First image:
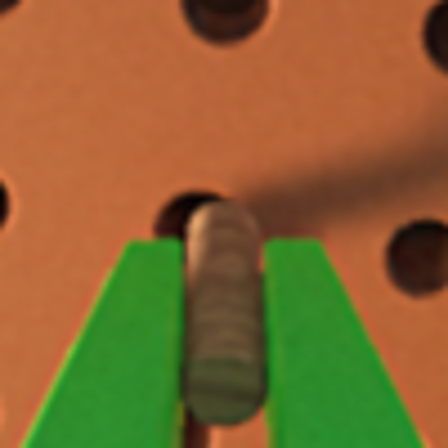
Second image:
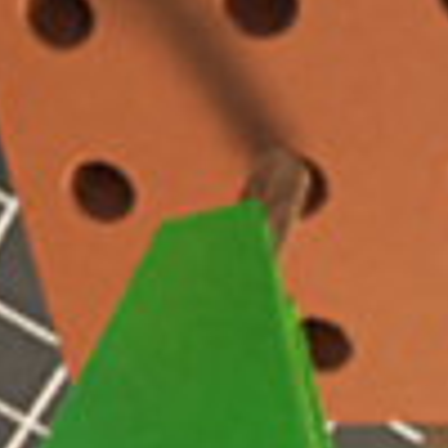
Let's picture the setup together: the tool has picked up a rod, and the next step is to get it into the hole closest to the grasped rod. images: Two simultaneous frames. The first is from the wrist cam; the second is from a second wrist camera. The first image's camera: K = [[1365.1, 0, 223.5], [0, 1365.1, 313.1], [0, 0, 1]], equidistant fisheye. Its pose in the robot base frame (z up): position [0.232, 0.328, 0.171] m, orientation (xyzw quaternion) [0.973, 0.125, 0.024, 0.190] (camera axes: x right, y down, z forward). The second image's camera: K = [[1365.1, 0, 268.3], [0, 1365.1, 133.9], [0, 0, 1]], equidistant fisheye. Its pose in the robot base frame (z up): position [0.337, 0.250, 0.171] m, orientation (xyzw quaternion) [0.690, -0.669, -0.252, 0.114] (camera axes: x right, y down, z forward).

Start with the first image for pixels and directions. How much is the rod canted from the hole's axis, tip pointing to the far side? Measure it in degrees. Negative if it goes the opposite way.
0
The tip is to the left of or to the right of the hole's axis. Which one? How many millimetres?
Right, 2.8 mm
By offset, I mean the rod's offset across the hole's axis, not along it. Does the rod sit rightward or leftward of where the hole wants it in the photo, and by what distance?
Rightward, 2.8 mm
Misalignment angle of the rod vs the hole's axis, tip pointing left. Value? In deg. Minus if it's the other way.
0
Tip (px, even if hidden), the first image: (223, 231)
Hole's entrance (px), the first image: (199, 230)
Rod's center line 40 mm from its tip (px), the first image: (223, 380)
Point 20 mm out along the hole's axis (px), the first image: (196, 294)
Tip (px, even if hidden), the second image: (280, 173)
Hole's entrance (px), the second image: (289, 186)
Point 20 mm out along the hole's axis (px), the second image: (258, 274)
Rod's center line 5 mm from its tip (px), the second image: (272, 193)
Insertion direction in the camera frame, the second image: [0.19, -0.49, 0.85]
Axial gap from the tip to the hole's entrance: 1.2 mm
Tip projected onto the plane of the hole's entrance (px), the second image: (281, 168)
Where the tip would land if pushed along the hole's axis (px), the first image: (223, 228)
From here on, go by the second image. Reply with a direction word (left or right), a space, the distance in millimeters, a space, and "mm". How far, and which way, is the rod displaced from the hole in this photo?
left 1.7 mm
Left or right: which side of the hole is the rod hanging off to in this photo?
left
